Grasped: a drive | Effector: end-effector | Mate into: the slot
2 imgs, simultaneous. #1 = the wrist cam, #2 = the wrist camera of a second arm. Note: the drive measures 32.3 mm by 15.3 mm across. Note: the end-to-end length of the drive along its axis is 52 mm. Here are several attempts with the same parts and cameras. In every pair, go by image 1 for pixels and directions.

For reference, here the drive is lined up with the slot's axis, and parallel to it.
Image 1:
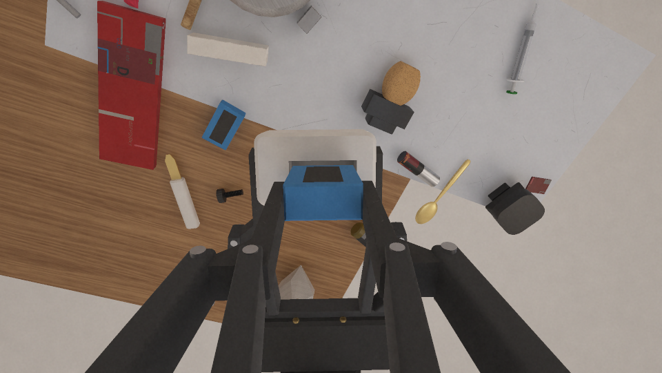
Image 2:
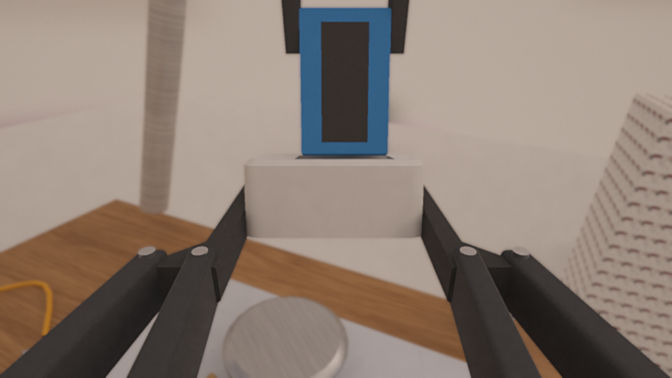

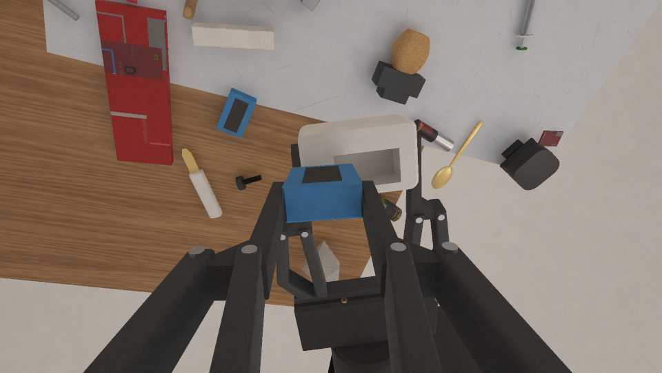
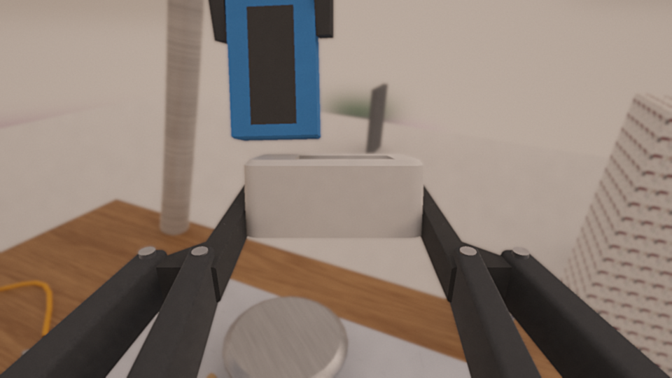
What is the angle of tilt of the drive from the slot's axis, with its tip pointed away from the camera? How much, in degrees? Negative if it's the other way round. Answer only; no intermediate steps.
5

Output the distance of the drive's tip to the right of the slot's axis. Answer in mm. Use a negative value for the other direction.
-25.1

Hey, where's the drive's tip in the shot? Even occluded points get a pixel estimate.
(323,179)

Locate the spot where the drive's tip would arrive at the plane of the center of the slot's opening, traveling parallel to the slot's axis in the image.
(322,175)

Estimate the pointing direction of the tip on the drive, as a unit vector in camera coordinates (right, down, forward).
[-0.02, -0.21, 0.98]

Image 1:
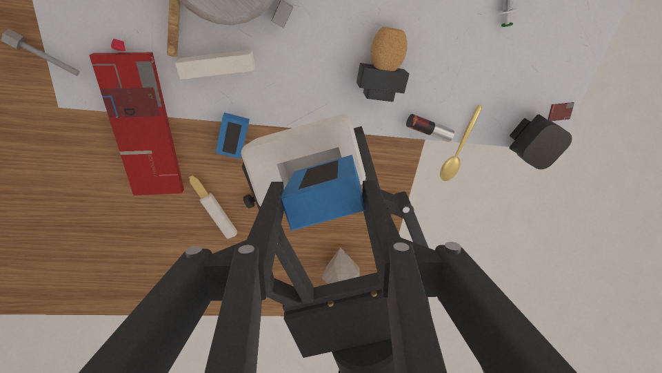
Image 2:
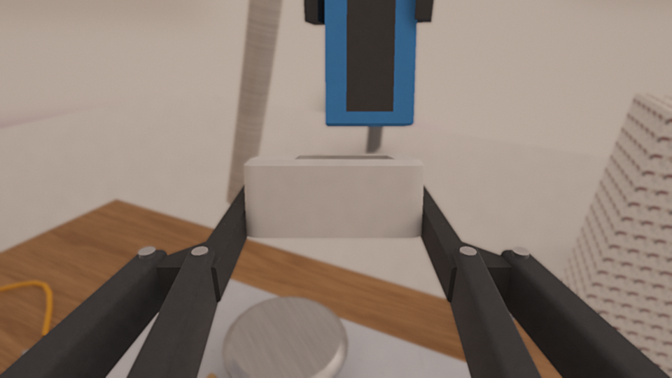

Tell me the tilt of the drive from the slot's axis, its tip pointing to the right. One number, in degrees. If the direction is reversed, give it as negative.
0

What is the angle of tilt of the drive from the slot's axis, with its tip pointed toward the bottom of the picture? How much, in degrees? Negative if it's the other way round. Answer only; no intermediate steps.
1

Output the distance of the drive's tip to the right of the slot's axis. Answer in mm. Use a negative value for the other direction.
9.0

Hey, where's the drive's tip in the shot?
(327,176)

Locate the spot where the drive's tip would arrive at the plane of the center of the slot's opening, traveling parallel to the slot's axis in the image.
(327,171)

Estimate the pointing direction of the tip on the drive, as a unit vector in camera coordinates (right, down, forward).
[0.03, -0.26, 0.97]

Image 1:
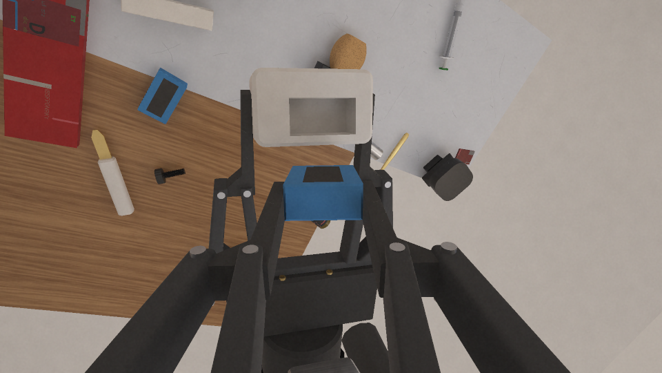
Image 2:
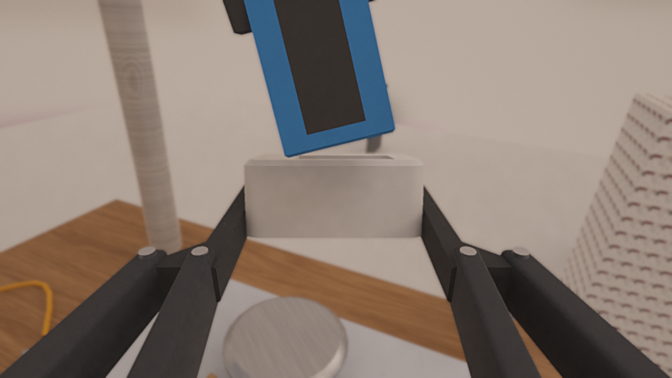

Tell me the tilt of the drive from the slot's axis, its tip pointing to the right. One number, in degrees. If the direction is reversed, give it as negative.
14

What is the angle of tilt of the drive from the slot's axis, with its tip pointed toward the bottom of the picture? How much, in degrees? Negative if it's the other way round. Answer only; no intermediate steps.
0

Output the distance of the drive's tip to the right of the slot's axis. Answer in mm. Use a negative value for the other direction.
-1.8

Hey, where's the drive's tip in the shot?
(323,179)

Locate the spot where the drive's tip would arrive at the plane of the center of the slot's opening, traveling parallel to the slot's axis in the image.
(320,177)

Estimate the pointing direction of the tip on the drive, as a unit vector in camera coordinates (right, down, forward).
[-0.02, -0.21, 0.98]

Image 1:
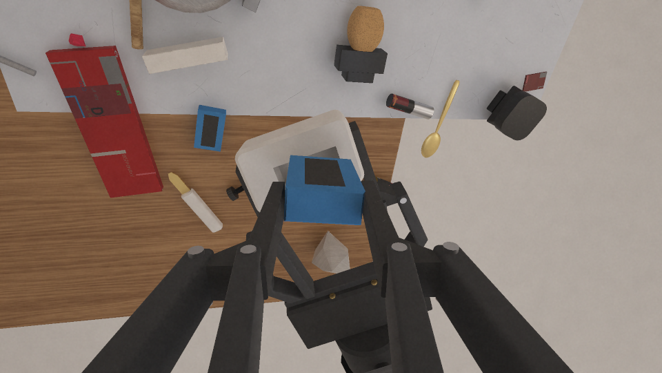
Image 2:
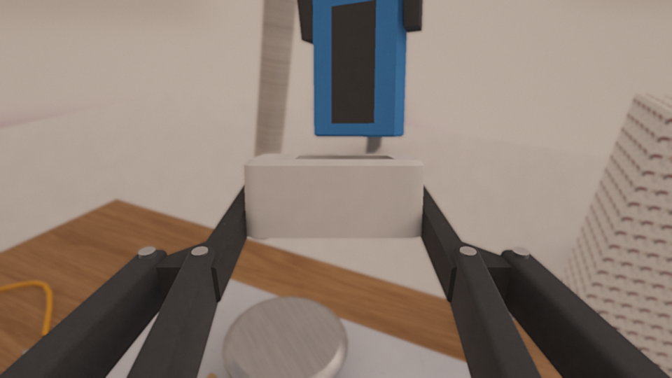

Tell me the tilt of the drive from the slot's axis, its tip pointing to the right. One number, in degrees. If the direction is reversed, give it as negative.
0

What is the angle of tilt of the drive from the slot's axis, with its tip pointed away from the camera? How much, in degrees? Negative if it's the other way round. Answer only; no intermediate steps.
0

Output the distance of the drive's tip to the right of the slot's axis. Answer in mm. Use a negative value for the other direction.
5.3

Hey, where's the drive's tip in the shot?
(319,170)

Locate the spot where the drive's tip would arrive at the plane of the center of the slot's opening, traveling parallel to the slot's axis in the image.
(319,166)

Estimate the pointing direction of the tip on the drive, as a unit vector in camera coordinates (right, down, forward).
[-0.06, -0.33, 0.94]
